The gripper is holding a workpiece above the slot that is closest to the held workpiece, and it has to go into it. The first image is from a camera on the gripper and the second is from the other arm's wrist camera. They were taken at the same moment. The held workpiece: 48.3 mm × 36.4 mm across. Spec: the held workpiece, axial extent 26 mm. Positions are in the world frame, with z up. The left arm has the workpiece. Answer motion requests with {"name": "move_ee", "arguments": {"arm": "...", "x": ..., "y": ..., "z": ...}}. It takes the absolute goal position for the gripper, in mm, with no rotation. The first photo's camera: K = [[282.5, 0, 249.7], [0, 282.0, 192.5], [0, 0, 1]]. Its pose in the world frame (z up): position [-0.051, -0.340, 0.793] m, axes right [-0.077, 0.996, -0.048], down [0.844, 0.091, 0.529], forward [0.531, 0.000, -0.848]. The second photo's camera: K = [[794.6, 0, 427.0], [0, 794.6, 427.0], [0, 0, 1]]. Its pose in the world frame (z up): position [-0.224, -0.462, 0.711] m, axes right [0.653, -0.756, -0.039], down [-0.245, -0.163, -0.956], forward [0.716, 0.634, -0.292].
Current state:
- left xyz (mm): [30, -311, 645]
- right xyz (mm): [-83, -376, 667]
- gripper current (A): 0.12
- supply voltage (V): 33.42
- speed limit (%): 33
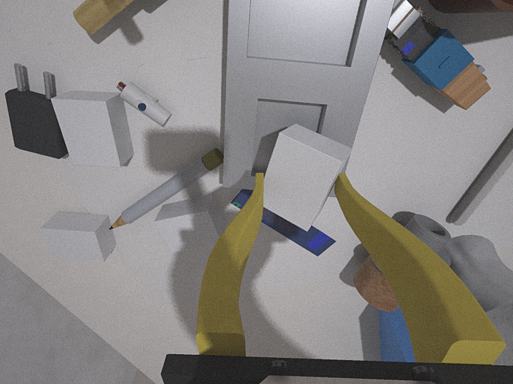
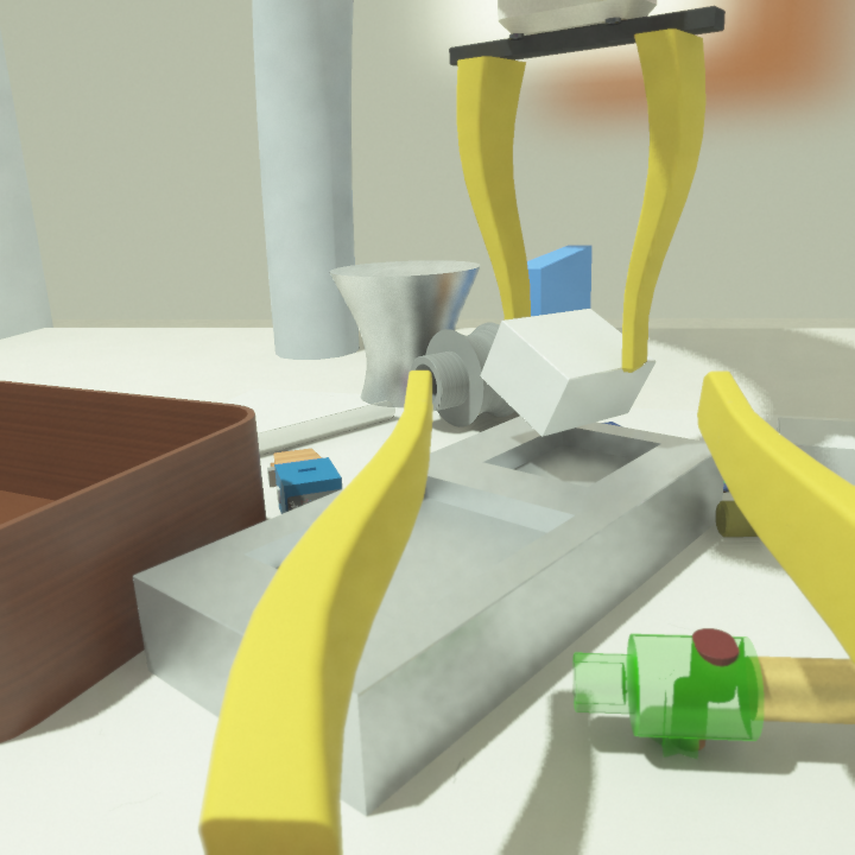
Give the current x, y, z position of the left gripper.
[30, -311, 645]
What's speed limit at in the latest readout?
33%
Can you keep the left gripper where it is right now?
{"name": "move_ee", "arguments": {"arm": "left", "x": 30, "y": -311, "z": 645}}
